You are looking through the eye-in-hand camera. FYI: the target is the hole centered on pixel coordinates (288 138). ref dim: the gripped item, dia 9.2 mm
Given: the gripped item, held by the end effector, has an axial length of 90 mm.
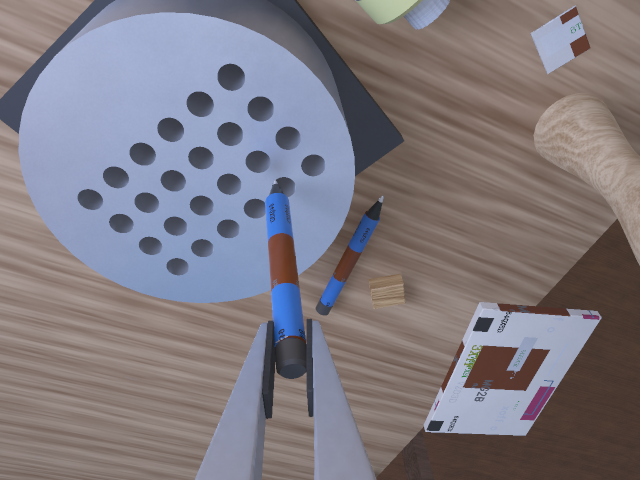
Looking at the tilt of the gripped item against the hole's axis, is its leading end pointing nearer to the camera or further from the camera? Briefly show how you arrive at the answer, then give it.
If it were straight, the gripped item would be seen about 30° from end-on
It's seen about 36° from end-on
Its back end leans 36 - 30 = 6° further from the camera, so its leading end points nearer to the camera
So: Nearer
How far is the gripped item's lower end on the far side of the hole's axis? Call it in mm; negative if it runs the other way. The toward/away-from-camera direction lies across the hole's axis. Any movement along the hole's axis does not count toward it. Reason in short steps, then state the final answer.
Leading end at [275, 181], hole at [288, 138]
Gap along the axis ≈ 1.4 mm
Pushed straight in, it lands at [275, 179]
Its miss has a component of 41.0 px further from the camera
Scale that way ≈ 2.28 px/mm
Offset = 41.0 / 2.28 = 18.0 mm
So: 18.0
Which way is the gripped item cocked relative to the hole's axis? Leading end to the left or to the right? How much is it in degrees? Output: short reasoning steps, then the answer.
Leading end at [275, 181]
50 mm back along its center line: [283, 270]
If it were straight, that would be at [276, 258]
The difference has a component of 6.7 px to the right
At about 3.05 px/mm, that's 6.7 / 3.05 = 2.2 mm
Its back end leans asin(2.2 / 50) = 3° that way, so its leading end points to the left
So: Left, 3 deg
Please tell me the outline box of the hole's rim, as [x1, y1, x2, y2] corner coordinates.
[275, 126, 300, 149]
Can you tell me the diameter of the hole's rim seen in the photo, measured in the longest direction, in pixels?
26 px
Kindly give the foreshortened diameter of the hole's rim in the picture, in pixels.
23 px
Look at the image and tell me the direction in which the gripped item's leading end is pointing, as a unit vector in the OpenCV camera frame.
[-0.12, -0.67, 0.73]
